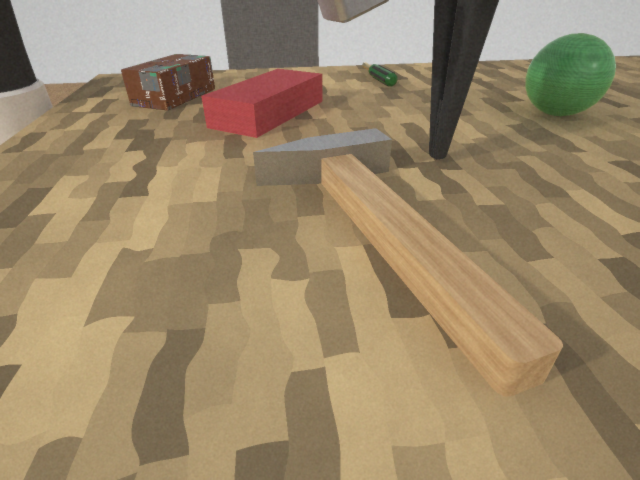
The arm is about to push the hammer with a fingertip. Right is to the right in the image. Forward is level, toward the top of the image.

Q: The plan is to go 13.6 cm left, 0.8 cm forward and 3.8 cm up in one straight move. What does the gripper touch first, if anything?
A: The hammer
